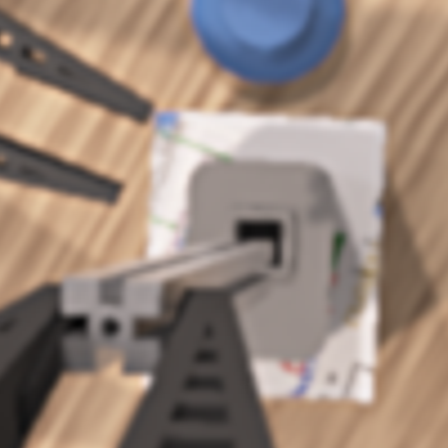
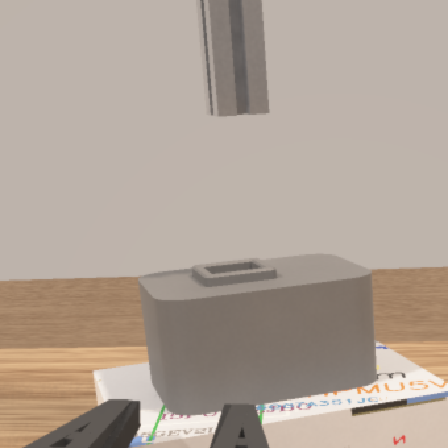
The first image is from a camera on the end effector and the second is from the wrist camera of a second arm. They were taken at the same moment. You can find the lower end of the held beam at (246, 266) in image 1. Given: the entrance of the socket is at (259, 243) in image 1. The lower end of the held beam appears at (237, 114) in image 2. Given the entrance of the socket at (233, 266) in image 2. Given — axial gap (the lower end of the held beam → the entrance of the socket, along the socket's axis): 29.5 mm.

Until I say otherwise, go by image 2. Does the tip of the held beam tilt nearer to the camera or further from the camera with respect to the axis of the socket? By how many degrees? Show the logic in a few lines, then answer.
If it were straight, the held beam would be seen about 89° from end-on
It's seen about 87° from end-on
Its rear end leans 89 - 87 = 2° nearer to the camera, so its tip points further from the camera
So: 2° further
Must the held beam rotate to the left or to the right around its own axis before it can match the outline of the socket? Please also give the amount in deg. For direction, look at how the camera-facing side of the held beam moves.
1° left
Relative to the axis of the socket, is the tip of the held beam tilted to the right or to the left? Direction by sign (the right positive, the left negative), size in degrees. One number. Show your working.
Tip at (237, 114)
10 mm back along its center line: (233, 59)
If it were straight, that would be at (232, 59)
The difference has a component of 0.7 px to the right
At about 5.26 px/mm, that's 0.7 / 5.26 = 0.1 mm
Its rear end leans asin(0.1 / 10) = 1° that way, so its tip points to the left
So: -1
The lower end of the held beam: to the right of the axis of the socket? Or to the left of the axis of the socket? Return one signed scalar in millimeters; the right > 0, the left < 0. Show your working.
Tip at (237, 114), socket at (233, 266)
Gap along the axis ≈ 29.5 mm
Pushed straight in, it lands at (251, 264)
Its miss has a component of 18.3 px to the right
Scale that way ≈ 4.92 px/mm
Offset = 18.3 / 4.92 = 3.7 mm
So: 3.7
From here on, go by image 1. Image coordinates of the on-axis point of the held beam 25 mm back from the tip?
(231, 273)
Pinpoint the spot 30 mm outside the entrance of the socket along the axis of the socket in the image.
(249, 247)
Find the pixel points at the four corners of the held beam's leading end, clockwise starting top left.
(222, 240), (273, 242), (271, 293), (220, 291)
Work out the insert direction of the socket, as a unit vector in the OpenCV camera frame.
[-0.02, -0.05, 1.00]
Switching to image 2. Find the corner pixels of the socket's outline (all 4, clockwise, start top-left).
(202, 265), (251, 259), (264, 267), (213, 273)
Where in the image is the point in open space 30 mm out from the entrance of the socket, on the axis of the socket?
(218, 112)
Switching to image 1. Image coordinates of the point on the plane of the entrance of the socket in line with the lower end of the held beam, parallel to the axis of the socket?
(256, 260)
